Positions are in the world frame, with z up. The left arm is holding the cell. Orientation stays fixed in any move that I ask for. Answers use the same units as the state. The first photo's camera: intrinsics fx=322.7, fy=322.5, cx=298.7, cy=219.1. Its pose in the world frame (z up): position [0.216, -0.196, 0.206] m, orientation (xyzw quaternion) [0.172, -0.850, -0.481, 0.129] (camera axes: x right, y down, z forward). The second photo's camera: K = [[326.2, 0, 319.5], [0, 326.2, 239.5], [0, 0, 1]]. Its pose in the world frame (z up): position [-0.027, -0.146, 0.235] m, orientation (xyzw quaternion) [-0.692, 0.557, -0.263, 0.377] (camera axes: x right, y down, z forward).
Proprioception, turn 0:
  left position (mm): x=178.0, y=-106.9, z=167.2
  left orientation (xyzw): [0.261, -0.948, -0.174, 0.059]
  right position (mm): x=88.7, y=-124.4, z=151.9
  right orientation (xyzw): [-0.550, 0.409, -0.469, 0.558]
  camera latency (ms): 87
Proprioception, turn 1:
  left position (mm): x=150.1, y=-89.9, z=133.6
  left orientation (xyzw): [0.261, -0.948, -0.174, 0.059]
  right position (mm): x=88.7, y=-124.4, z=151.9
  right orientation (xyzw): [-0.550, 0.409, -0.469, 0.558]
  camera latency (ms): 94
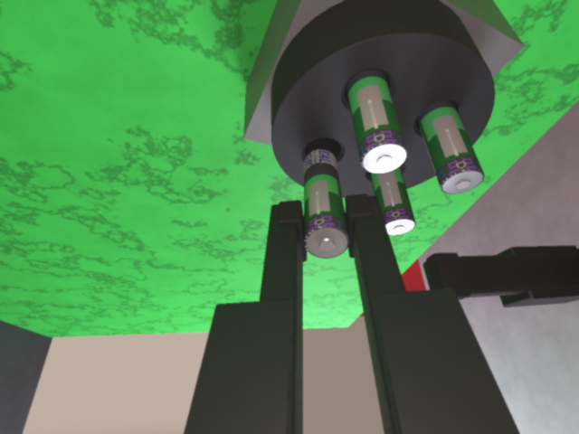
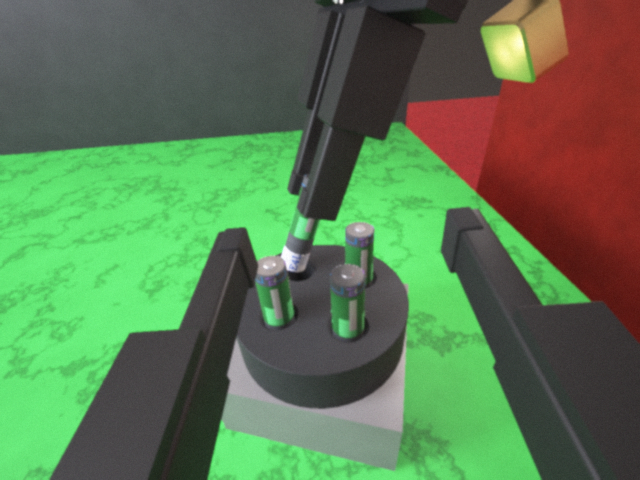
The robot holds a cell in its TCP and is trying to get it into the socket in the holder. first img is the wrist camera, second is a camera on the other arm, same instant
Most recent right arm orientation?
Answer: [-0.550, 0.409, -0.469, 0.558]
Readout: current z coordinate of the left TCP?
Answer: 133.6
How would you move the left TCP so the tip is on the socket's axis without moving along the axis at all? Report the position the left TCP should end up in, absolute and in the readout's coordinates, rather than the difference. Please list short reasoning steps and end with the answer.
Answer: Now at x=150.1, y=-89.9, z=133.6
Move by x=0.1, y=-4.4, z=0.0
x: 150.1 + 0.1 = 150.2
y: -89.9 - 4.4 = -94.3
z: 133.6 + 0.0 = 133.6
=> x=150.2, y=-94.3, z=133.6
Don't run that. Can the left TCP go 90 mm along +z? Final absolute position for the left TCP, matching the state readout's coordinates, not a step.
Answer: x=150.1, y=-89.9, z=223.6
